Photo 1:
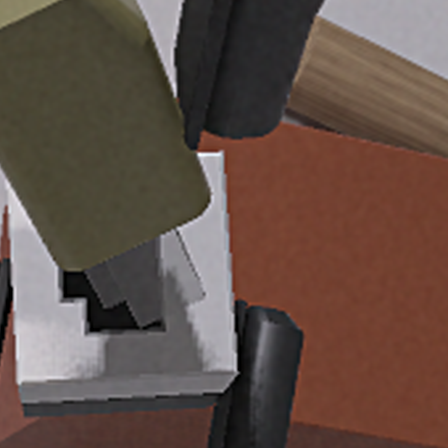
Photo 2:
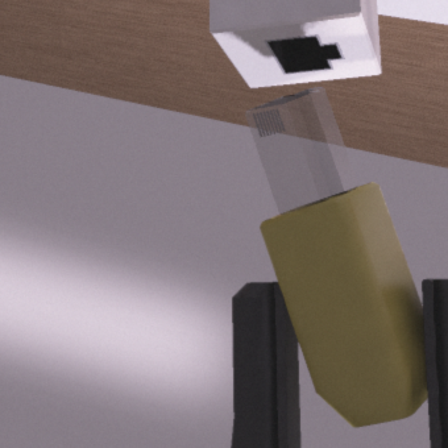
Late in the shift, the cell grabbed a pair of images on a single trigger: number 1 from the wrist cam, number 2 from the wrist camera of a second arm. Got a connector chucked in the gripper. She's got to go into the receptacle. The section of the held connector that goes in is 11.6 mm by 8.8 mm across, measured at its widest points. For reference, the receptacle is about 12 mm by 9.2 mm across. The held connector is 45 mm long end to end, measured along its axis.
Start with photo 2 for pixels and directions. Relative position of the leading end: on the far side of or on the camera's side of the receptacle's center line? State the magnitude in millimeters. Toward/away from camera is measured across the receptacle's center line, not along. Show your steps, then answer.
Leading end at (283, 100), receptacle at (300, 55)
Gap along the axis ≈ 7.1 mm
Pushed straight in, it lands at (282, 54)
Its miss has a component of 1.4 px towards the camera
Scale that way ≈ 2.81 px/mm
Offset = 1.4 / 2.81 = 0.5 mm
=> 0.5 mm to the camera's side

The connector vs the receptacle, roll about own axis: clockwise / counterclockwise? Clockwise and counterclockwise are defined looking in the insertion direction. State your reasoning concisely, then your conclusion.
Across its leading end, its midline runs from (257, 110) to (309, 89)
Matched to the receptacle, that would run from (254, 110) to (312, 89)
So it's rolled about 19° counterclockwise
=> counterclockwise

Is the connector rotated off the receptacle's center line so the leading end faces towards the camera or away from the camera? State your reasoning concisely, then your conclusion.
If it were straight, the connector would be seen about 69° from end-on
It's seen about 85° from end-on
Its tail end leans 85 - 69 = 16° away from the camera, so its leading end points towards the camera
=> towards

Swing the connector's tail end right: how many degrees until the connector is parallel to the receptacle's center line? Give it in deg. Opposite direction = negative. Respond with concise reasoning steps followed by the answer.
Leading end at (283, 100)
30 mm back along its center line: (355, 305)
If it were straight, that would be at (287, 317)
The difference has a component of 69.0 px right
At about 7.5 px/mm, that's 69.0 / 7.5 = 9.2 mm
Its tail end leans asin(9.2 / 30) = 18° that way, so its leading end points left
=> -18
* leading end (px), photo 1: (151, 263)
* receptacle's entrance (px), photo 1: (121, 267)
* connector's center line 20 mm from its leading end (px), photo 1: (97, 149)
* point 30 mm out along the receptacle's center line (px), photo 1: (133, 200)
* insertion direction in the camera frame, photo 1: [0.02, 0.10, 0.99]
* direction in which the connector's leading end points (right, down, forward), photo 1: [0.28, 0.40, 0.87]
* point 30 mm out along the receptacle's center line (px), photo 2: (306, 262)
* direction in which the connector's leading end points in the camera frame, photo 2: [-0.33, -0.94, 0.11]
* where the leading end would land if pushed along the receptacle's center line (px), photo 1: (147, 277)

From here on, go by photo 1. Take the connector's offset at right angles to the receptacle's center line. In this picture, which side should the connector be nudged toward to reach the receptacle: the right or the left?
It should be nudged toward the left.

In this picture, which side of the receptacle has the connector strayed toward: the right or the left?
It has strayed toward the right.
